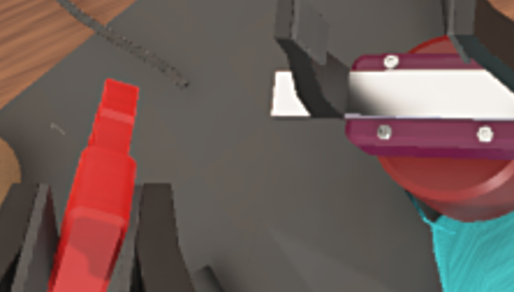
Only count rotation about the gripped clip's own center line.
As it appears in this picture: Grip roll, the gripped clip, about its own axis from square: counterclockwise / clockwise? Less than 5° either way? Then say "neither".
Clockwise
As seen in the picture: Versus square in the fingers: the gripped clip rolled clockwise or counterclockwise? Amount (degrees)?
Clockwise, 19°
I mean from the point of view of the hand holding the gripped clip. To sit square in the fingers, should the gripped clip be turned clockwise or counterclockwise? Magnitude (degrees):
Counterclockwise, 19°
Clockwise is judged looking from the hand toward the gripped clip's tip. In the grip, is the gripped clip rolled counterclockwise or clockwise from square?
Clockwise
